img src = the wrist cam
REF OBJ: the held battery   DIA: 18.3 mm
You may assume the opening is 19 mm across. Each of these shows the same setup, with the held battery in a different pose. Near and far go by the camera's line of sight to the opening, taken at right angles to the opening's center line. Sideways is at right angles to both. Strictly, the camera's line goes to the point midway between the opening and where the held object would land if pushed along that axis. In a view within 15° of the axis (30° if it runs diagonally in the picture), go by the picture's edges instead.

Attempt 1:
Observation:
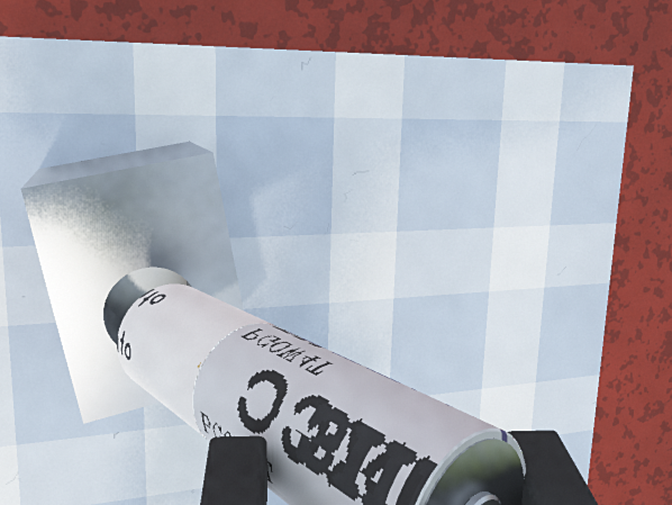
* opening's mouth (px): (151, 312)
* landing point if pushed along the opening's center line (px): (157, 298)
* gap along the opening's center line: 0.0230 m

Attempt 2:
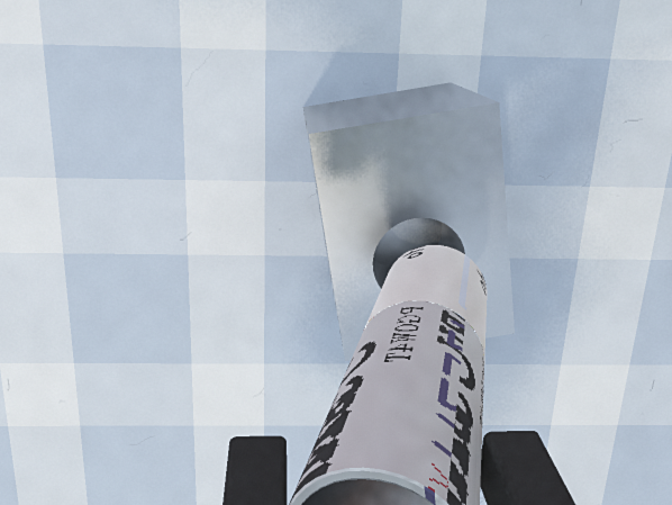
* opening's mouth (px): (419, 262)
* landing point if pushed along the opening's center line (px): (419, 262)
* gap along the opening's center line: 0.0149 m

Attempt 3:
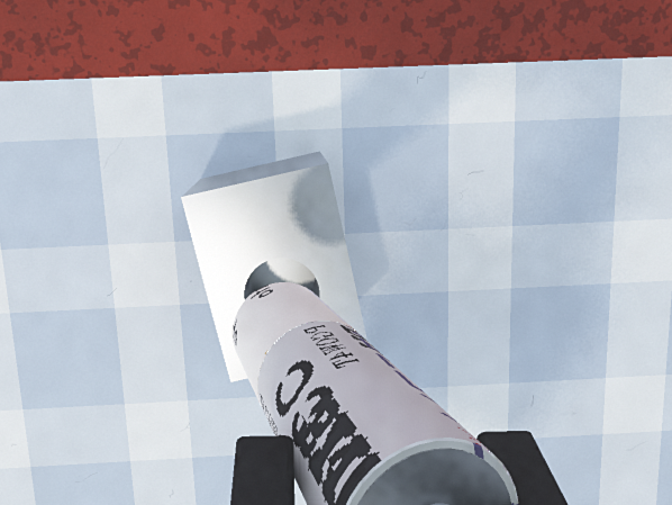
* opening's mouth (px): (281, 294)
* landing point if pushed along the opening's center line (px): (281, 270)
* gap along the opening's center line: 0.0436 m

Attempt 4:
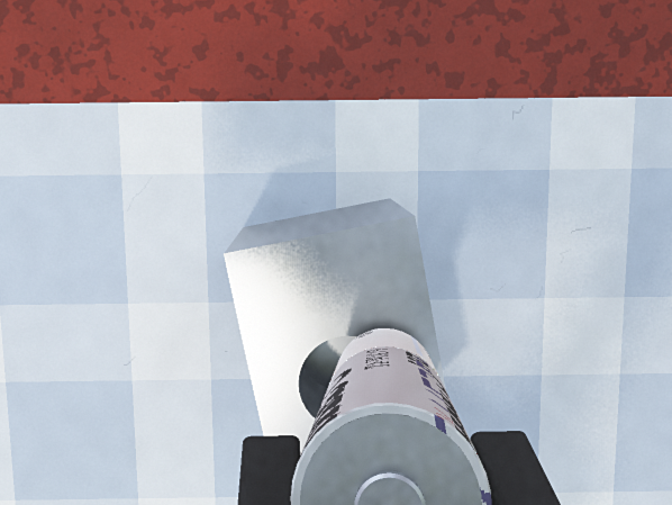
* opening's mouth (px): (347, 383)
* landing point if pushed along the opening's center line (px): (383, 370)
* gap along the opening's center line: 0.0034 m

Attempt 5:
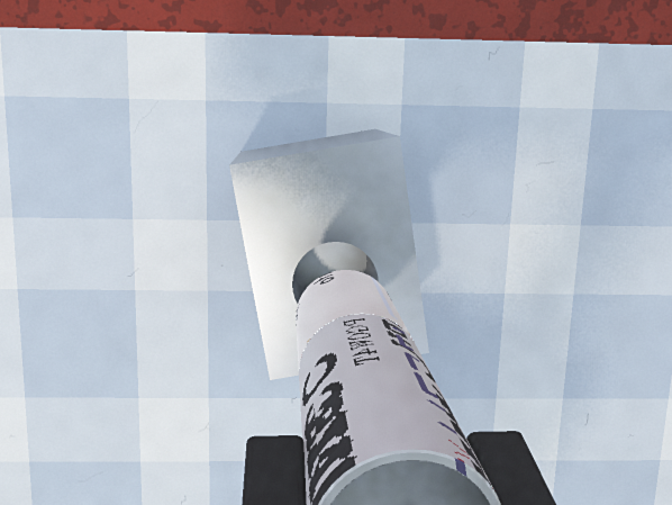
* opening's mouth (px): (335, 284)
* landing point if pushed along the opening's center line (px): (335, 284)
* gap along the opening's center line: 0.0227 m
